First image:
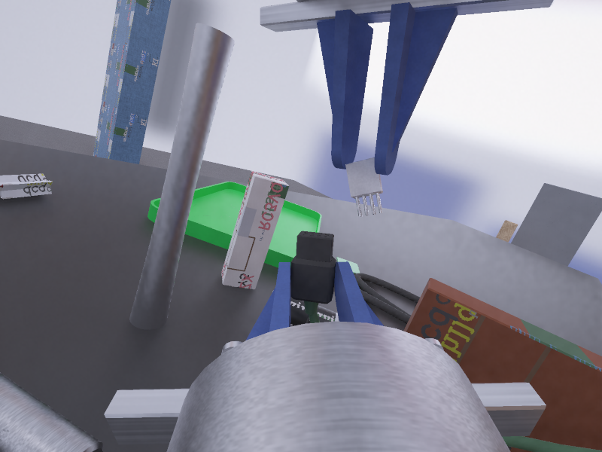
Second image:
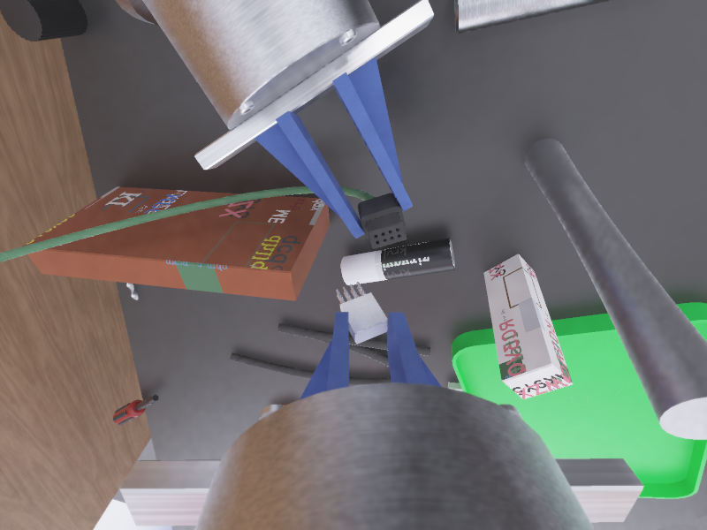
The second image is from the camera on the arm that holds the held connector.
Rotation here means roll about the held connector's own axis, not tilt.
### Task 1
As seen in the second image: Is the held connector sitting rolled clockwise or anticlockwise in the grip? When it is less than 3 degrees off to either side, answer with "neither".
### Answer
anticlockwise
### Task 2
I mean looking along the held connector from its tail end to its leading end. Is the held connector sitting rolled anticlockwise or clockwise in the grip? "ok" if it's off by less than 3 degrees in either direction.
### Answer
anticlockwise
